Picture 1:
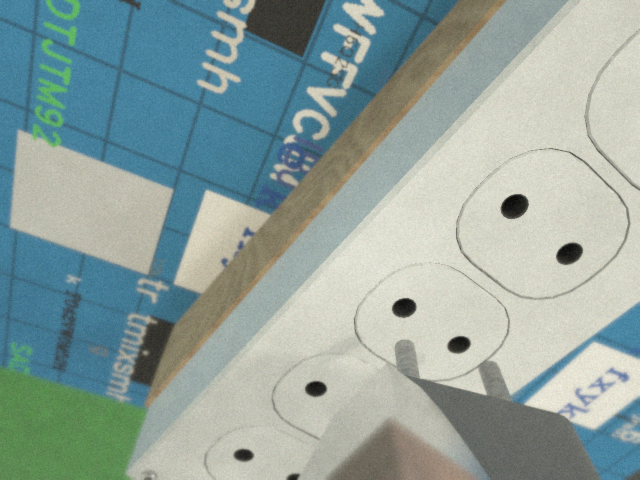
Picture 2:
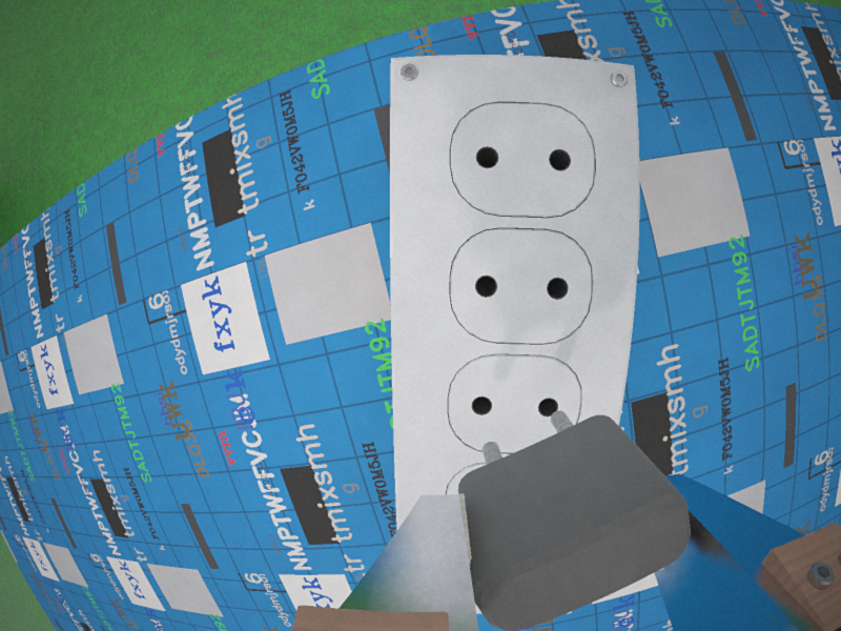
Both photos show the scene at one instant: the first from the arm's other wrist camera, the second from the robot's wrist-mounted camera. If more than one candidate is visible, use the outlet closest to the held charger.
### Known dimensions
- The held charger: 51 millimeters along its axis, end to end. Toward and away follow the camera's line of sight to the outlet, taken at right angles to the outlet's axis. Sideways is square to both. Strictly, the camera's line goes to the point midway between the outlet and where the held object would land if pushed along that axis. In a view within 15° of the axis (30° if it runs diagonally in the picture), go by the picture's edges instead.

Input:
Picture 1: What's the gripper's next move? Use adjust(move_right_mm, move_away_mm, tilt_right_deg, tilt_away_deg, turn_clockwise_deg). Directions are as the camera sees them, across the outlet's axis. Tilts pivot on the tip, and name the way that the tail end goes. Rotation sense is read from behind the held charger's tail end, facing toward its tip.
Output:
adjust(-0.7, 2.3, 4, 7, 25)
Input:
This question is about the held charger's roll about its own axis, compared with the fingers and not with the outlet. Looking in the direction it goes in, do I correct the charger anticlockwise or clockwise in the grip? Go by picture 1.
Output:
clockwise
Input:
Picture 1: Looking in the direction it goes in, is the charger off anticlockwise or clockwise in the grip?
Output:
anticlockwise
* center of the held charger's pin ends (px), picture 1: (446, 356)
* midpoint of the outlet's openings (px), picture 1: (432, 326)
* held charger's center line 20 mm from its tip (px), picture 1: (464, 427)
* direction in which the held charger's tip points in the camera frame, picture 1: [0.08, -0.42, 0.90]
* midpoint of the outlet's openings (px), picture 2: (515, 406)
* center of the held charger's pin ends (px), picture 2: (524, 433)
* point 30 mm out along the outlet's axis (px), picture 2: (524, 461)
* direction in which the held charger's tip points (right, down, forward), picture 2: [0.00, -0.20, 0.98]
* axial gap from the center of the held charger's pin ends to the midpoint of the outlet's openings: 12.8 mm
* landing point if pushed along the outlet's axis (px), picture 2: (520, 412)
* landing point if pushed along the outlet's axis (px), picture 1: (432, 319)
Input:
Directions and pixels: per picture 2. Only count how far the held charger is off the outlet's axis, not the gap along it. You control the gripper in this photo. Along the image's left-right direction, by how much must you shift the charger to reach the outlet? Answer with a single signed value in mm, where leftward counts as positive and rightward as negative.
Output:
+1.2 mm
